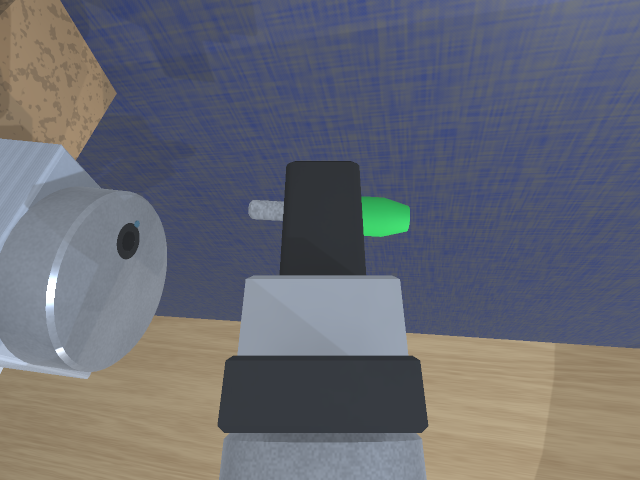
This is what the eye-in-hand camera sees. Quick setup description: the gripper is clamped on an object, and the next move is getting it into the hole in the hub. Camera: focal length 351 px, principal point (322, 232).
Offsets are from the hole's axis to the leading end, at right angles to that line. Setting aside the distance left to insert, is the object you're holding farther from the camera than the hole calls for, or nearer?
Farther
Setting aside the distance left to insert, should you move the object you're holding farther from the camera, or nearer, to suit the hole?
Nearer
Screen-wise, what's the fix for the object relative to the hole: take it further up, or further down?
Take it further down on the screen.
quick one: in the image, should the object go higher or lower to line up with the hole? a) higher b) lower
b
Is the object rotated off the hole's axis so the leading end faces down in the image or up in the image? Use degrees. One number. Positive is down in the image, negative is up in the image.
3
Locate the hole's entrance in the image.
(128, 241)
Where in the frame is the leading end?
(250, 209)
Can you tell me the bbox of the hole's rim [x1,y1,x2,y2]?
[122, 230, 134, 251]
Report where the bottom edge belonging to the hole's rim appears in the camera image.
(127, 251)
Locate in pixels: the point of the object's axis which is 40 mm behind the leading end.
(390, 217)
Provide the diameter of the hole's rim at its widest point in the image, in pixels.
21 px
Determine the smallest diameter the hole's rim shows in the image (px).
12 px
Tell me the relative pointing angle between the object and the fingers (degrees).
86°
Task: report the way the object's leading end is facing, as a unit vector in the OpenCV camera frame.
[-1.00, -0.06, 0.04]
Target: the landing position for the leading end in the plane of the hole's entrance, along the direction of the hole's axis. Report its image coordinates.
(138, 197)
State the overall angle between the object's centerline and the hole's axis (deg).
3°
